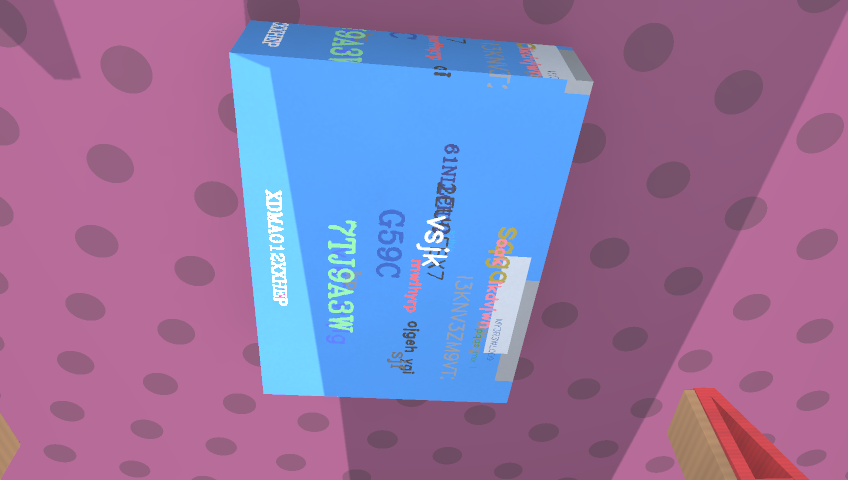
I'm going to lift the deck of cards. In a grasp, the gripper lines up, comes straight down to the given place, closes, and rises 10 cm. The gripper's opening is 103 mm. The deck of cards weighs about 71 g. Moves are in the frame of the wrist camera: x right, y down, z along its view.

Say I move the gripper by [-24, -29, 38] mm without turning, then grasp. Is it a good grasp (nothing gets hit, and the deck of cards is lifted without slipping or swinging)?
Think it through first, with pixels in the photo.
Open fingertips: [19, 234] and [494, 230]
Their height above the table: 7 mm
Way in: a finger hits the deck of cards at [499, 275].
Answer: No.

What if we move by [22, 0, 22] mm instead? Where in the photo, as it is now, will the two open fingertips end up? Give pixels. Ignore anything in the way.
[204, 387] and [743, 379]

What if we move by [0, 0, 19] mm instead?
[79, 390] and [632, 382]

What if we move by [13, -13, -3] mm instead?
[84, 339] and [770, 330]
